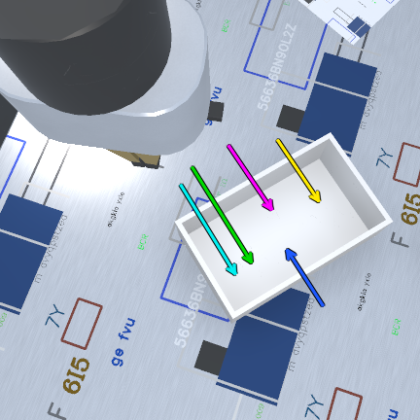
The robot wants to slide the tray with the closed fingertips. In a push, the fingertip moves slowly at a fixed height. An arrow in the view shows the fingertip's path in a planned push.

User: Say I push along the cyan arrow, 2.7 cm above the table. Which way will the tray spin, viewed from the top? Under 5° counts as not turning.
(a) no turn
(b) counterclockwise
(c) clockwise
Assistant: b
